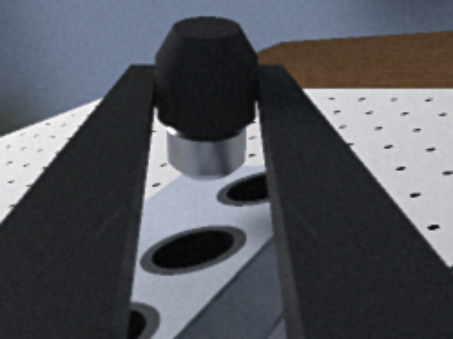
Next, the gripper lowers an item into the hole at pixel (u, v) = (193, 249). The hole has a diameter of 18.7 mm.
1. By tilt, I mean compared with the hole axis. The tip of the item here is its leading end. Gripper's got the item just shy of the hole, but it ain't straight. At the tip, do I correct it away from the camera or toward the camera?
Toward
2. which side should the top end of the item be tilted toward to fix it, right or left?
left
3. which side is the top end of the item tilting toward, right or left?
right
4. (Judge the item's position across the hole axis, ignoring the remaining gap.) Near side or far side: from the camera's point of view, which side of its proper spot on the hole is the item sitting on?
Far side
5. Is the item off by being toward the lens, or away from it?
Away from the lens, 17 mm.
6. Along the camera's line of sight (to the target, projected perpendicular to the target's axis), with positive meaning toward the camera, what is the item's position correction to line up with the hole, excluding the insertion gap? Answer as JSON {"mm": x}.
{"mm": 17}
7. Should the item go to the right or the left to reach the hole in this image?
The left
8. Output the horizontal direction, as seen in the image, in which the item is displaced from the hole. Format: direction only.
right
